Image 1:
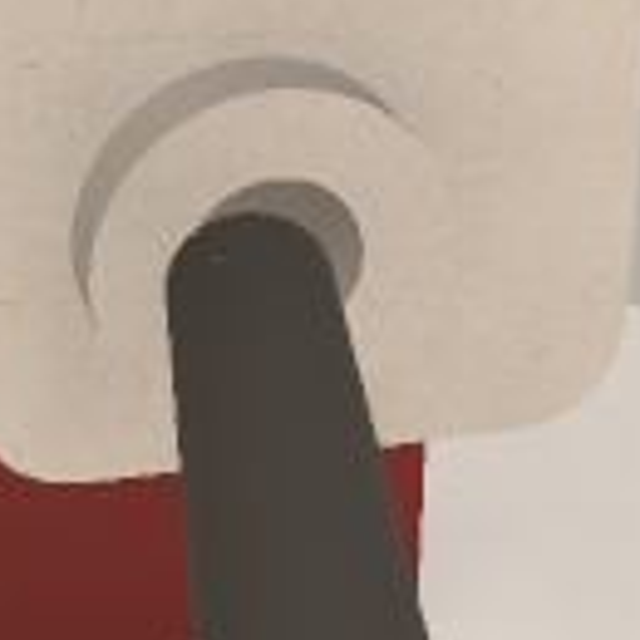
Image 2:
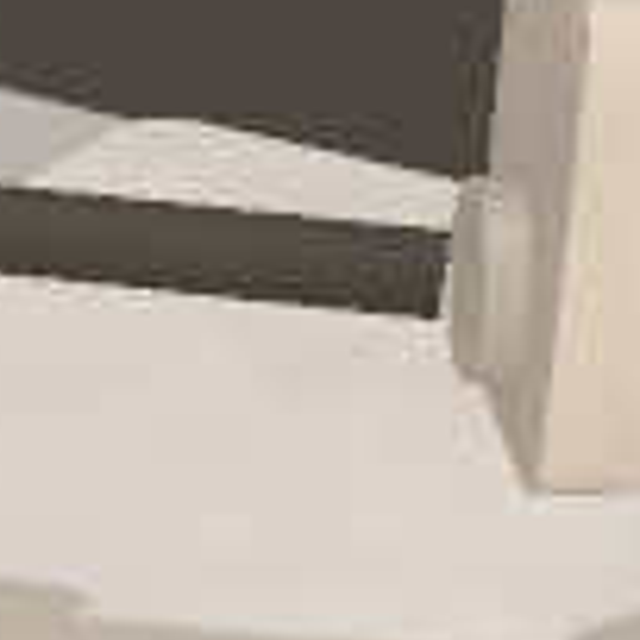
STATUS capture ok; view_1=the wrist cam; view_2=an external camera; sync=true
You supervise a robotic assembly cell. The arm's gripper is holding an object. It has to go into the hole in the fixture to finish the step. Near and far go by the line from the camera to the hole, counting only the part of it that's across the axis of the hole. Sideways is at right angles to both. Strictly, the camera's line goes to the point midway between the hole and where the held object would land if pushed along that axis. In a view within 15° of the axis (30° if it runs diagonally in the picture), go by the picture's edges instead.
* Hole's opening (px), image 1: (274, 263)
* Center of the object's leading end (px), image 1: (250, 290)
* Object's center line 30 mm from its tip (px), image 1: (294, 550)
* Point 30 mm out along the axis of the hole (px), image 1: (441, 519)
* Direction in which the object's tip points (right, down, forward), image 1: [0.05, -0.30, 0.95]
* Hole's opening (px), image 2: (466, 279)
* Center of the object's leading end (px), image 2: (444, 275)
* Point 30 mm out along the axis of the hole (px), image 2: (232, 281)
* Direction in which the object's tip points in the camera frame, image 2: [0.99, 0.13, -0.11]
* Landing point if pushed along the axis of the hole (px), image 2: (462, 275)
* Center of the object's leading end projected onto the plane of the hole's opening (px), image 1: (240, 274)
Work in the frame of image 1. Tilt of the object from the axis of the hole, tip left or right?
Right
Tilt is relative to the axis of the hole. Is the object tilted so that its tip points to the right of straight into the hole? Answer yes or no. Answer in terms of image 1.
yes
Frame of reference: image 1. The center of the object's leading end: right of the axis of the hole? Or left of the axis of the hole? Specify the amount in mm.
Left, 2.3 mm
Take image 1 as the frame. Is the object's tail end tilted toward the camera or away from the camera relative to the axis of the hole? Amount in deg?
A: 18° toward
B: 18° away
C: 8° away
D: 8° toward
D
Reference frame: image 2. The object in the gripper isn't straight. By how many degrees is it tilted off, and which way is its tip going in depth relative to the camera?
11°, tip toward the camera
